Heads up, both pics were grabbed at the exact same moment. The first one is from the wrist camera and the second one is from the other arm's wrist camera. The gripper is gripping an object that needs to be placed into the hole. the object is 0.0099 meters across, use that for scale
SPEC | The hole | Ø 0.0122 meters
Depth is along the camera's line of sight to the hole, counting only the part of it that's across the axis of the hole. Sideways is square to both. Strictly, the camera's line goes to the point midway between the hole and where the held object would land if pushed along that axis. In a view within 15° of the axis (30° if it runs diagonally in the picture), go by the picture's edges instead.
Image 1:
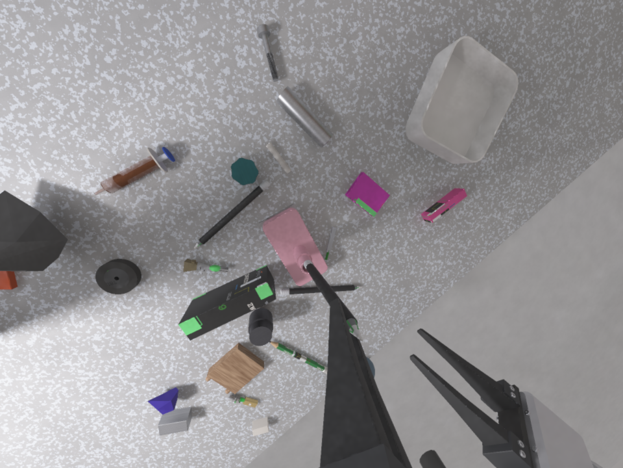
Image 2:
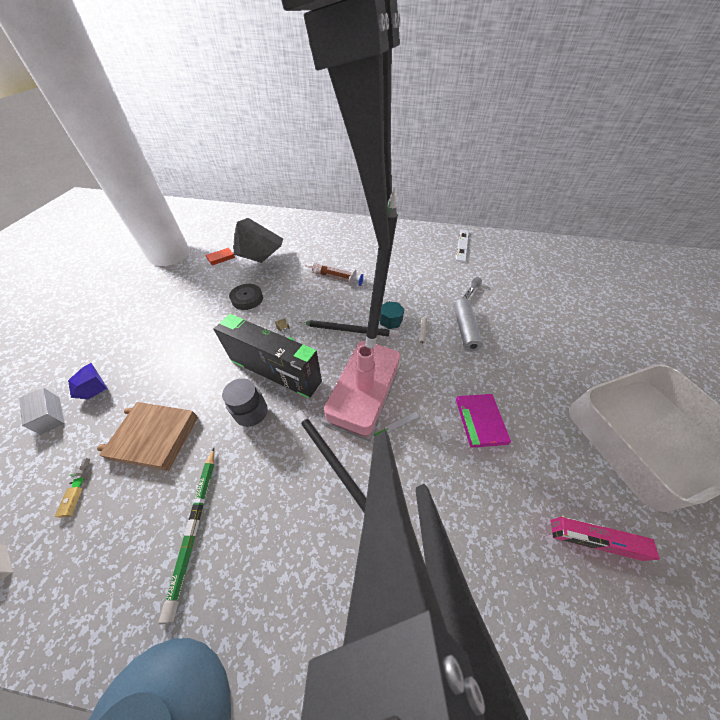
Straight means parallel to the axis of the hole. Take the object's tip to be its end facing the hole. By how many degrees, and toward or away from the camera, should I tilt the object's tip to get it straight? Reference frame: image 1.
3 degrees, toward the camera.

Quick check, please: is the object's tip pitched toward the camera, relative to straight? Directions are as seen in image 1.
No

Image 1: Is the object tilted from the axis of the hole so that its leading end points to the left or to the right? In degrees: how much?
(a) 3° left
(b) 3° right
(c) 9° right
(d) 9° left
a

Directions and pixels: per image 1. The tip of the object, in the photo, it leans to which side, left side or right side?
left

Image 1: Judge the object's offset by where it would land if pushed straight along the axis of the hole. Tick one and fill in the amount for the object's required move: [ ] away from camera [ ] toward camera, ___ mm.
Away from camera, 6 mm

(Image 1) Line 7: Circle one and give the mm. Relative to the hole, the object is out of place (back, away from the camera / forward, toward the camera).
Forward, toward the camera, 6 mm

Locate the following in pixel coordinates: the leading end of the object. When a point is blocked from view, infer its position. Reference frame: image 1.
(307, 263)

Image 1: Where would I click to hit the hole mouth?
(307, 267)

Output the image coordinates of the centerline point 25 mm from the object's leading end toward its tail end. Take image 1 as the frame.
(312, 270)

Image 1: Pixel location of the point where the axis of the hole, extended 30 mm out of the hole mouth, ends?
(313, 278)

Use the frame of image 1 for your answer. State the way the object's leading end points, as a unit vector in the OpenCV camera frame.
[-0.23, -0.18, 0.96]

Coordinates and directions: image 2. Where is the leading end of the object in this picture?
(370, 345)

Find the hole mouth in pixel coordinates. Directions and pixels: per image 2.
(365, 351)

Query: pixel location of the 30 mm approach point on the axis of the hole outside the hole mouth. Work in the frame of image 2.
(366, 330)

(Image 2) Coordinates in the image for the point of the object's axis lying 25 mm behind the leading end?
(372, 327)

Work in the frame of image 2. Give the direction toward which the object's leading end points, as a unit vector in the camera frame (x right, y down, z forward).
[-0.09, 0.62, 0.78]

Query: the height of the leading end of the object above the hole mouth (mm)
3

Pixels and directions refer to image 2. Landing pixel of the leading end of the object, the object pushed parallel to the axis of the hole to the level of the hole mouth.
(369, 347)

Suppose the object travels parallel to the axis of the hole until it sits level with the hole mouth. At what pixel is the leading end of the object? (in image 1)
(306, 262)

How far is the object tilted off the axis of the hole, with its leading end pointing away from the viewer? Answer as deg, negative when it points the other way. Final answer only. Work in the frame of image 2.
-2

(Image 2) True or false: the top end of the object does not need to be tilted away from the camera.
True
